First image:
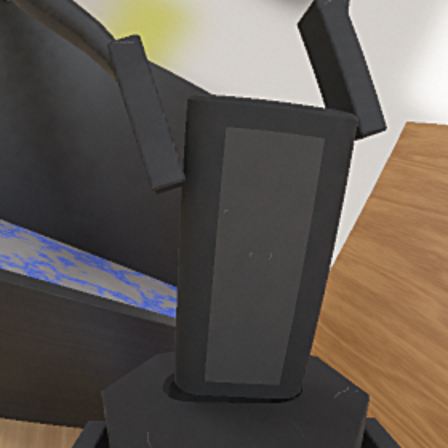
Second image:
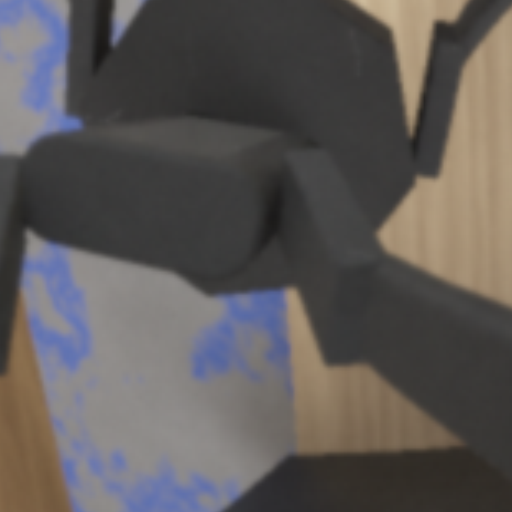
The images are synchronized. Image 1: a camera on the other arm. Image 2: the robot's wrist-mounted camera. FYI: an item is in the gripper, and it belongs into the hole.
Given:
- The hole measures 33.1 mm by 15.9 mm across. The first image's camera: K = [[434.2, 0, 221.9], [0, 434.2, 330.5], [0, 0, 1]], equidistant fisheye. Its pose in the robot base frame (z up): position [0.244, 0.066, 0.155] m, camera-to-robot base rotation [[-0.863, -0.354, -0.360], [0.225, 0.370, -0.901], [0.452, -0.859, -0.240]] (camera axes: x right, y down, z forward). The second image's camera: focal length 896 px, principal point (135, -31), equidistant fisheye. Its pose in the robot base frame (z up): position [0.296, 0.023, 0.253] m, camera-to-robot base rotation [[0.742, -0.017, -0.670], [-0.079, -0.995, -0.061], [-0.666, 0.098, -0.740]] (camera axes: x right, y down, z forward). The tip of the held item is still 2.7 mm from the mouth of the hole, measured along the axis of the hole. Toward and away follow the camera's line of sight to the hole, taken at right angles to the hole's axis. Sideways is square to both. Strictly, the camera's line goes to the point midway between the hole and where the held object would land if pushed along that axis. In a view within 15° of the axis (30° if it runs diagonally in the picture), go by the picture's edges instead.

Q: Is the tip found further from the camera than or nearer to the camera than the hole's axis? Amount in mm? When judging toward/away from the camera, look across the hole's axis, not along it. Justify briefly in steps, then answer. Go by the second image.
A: The second image: tip at (235, 160), hole at (242, 169)
The first image: tip at (238, 380), hole at (232, 385)
Let g be the gap along the axis, d the offset away from the second image's camera, and s the offset to the right in the second image
s ≈ -1.9 mm
In the second image it looks -1.1 mm out along the axis: 0.35 g + 0.94 d + 0.01 s = -1.1
In the first image it looks 1.2 mm out along the axis: 0.89 g + 0.45 d + 0.09 s = 1.2
Solving: g = 2.6 mm, d = -2.1 mm
=> 2.1 mm nearer
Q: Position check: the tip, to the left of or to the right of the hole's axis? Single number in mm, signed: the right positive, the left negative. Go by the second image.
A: -1.9
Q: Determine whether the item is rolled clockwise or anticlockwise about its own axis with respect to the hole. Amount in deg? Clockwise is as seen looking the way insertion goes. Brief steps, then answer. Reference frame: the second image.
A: Across its tip, its midline runs from (230, 193) to (241, 127)
Matched to the hole, that would run from (227, 192) to (244, 128)
So it's rolled about 4° anticlockwise
=> 4° anticlockwise
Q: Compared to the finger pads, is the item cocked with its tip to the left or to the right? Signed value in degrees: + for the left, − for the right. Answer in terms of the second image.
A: -19
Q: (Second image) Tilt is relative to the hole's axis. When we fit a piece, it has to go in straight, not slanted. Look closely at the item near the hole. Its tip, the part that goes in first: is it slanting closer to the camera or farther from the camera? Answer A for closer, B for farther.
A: B
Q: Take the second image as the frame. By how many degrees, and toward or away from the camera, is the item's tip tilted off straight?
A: 11 degrees, away from the camera.
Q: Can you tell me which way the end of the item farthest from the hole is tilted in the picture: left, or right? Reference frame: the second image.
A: Left
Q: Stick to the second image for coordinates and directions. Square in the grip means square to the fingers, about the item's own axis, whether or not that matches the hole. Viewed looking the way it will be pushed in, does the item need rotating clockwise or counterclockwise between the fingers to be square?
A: counterclockwise
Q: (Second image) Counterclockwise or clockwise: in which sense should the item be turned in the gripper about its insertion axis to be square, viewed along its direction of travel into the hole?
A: Counterclockwise
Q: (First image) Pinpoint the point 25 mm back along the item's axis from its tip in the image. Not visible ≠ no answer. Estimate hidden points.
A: (250, 290)
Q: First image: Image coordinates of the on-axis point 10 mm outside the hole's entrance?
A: (232, 349)
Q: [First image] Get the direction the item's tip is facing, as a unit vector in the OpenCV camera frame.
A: [-0.09, 0.83, 0.54]
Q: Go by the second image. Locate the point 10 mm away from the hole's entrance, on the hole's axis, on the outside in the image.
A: (235, 187)
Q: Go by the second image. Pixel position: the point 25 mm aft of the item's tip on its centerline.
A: (206, 174)
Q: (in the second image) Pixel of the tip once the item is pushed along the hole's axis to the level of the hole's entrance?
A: (237, 156)
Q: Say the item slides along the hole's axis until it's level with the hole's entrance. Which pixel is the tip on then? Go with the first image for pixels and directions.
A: (238, 389)
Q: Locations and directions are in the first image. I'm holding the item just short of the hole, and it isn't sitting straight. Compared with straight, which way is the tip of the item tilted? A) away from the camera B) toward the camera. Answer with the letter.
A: A
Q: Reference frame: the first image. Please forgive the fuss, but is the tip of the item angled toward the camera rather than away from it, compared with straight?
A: No
